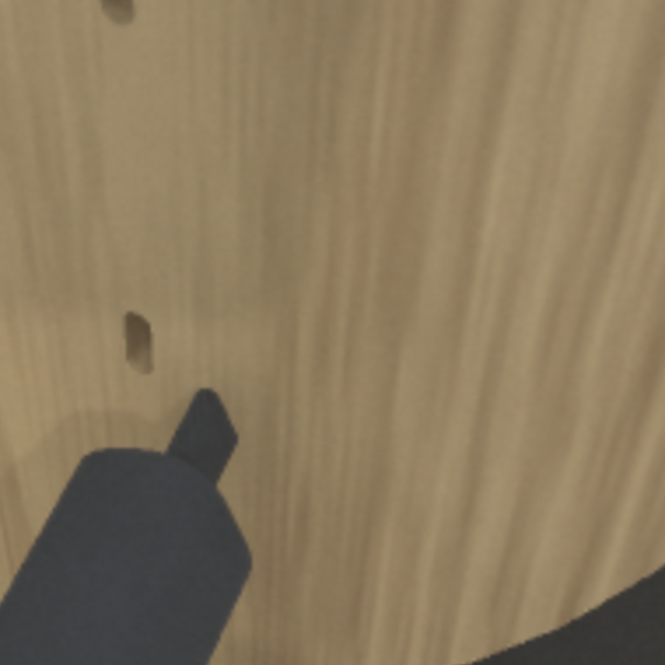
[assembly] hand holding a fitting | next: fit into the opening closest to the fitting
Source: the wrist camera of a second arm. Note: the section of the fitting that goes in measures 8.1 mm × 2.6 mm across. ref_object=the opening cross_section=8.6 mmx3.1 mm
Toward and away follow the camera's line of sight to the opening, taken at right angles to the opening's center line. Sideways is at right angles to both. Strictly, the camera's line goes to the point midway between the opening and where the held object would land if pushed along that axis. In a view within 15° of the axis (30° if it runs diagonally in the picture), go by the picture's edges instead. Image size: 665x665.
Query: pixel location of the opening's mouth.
(138, 344)
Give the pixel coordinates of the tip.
(218, 416)
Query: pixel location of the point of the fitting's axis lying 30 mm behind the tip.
(101, 645)
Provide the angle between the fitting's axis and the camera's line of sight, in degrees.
51.8°
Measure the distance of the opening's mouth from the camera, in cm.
16.8 cm
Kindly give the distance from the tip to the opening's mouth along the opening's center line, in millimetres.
0.3 mm
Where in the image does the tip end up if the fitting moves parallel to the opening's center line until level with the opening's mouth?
(219, 413)
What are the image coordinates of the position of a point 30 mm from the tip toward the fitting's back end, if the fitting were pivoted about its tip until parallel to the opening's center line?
(75, 636)
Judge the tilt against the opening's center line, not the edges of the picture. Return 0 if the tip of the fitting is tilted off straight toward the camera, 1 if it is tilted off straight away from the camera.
1
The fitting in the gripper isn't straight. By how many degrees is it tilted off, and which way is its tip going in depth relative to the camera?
2.3°, tip away from the camera
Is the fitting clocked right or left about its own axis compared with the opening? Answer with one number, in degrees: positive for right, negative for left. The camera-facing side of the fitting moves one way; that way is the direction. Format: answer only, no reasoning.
-21.5
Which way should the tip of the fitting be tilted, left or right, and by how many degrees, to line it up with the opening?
Right, 4.4 degrees
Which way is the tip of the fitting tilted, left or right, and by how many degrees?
Left, 4.4 degrees
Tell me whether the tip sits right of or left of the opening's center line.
Right
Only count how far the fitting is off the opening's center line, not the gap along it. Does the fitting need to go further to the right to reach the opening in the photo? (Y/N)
N
